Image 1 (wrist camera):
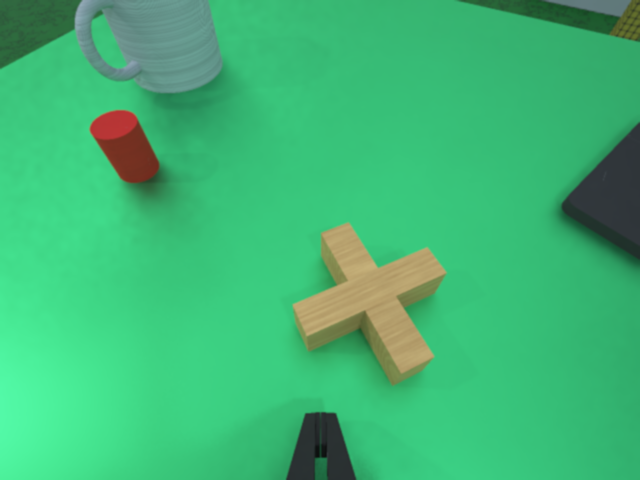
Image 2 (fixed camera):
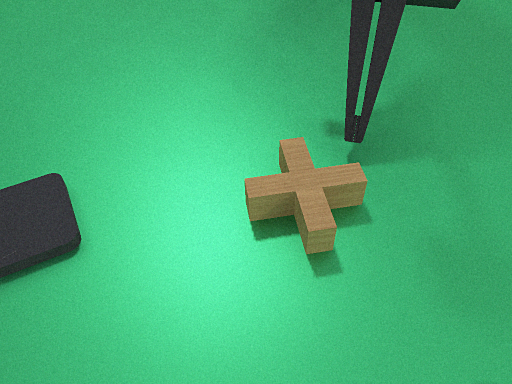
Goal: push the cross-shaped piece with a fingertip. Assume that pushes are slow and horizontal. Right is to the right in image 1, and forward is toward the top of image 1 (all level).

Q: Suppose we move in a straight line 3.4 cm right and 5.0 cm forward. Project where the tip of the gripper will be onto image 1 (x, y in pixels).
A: (385, 314)

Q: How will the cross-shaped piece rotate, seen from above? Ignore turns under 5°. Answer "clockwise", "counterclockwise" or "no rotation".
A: counterclockwise

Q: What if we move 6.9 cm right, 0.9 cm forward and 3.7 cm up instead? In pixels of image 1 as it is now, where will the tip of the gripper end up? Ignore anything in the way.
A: (500, 376)

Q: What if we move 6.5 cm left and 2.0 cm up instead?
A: (160, 410)

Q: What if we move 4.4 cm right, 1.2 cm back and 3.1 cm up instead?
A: (439, 440)

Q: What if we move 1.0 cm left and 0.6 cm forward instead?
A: (298, 402)
